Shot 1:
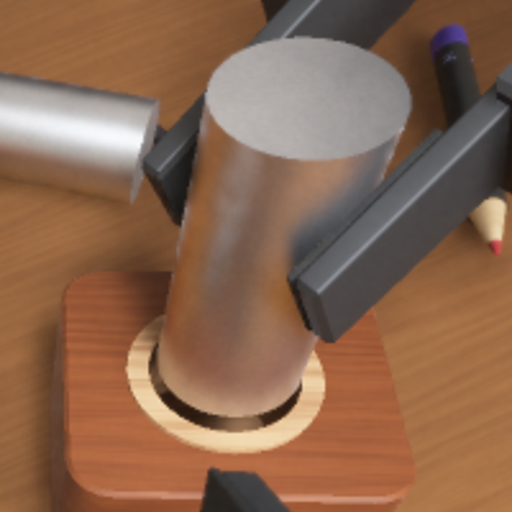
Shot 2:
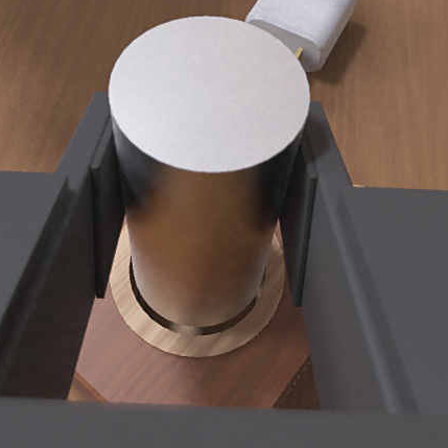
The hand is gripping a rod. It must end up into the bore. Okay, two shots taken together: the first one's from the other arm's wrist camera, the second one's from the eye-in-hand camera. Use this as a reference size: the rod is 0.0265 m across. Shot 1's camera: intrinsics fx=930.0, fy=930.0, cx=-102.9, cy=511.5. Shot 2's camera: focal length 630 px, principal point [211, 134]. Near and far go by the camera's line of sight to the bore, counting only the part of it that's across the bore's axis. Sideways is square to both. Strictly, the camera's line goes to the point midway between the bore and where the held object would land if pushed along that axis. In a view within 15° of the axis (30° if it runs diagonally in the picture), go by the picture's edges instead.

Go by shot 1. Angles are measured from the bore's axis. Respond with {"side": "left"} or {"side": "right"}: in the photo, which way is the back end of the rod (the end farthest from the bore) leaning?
{"side": "left"}
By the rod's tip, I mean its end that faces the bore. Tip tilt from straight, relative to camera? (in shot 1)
2° away from the camera.
